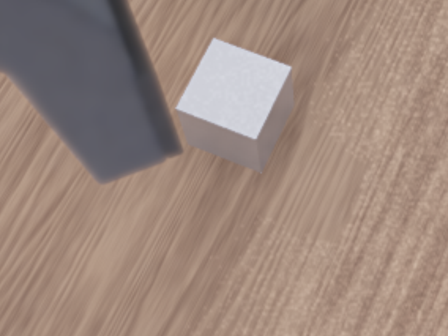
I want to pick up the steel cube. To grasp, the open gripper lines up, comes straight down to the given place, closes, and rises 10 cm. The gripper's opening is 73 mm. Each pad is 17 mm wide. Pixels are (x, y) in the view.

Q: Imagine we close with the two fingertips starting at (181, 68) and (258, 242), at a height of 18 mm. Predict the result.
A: It slips out as the fingers close.
